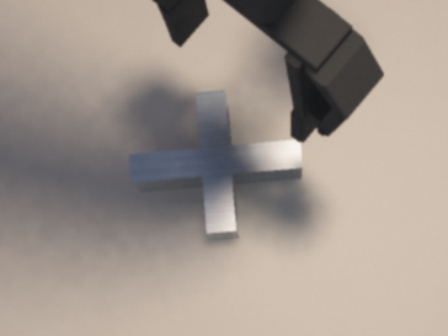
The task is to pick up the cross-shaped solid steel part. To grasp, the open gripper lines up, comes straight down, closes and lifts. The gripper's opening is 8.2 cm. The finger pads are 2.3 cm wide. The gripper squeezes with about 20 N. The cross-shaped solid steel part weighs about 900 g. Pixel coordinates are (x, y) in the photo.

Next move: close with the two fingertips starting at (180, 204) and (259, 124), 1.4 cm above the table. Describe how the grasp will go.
It's held firmly, and lifts cleanly.
